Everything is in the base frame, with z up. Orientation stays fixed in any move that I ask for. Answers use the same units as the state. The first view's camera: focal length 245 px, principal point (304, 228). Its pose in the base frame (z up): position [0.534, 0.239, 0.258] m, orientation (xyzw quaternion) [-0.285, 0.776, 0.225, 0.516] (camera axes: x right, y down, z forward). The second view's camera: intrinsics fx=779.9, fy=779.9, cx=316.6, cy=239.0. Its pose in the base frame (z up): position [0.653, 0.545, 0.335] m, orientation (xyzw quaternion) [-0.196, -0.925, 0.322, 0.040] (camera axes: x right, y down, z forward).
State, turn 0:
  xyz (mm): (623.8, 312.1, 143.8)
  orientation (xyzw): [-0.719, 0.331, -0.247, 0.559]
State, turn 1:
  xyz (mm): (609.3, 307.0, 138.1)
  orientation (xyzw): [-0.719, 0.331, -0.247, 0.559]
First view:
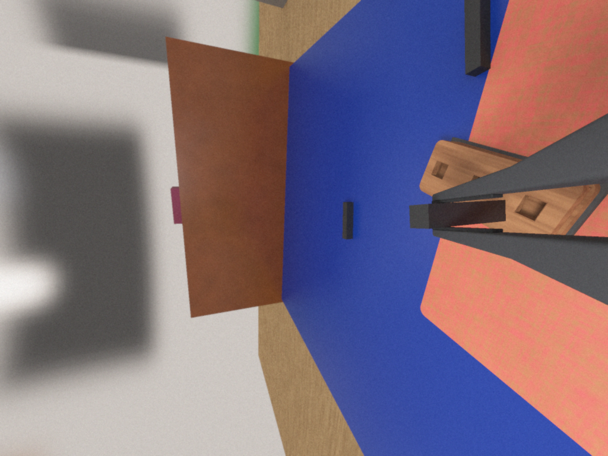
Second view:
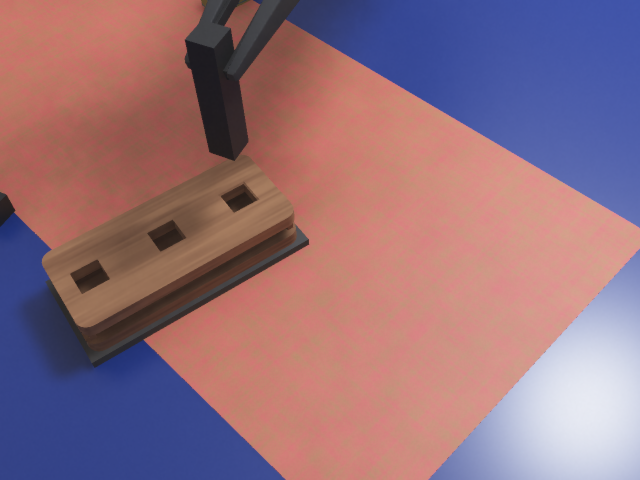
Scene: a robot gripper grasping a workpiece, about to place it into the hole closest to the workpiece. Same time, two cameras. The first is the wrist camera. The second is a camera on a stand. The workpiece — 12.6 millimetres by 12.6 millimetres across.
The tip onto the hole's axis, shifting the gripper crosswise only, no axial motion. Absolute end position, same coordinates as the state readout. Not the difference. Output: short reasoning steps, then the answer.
Now at (609.3, 307.0, 138.1)
Move by (0.0, -1.3, 0.0)
x: 609.3 + 0.0 = 609.3
y: 307.0 - 1.3 = 305.7
z: 138.1 + 0.0 = 138.1
So: (609.3, 305.7, 138.1)
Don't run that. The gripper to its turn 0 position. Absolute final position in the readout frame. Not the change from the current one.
(623.8, 312.1, 143.8)
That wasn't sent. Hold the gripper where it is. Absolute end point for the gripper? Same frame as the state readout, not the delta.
(609.3, 307.0, 138.1)
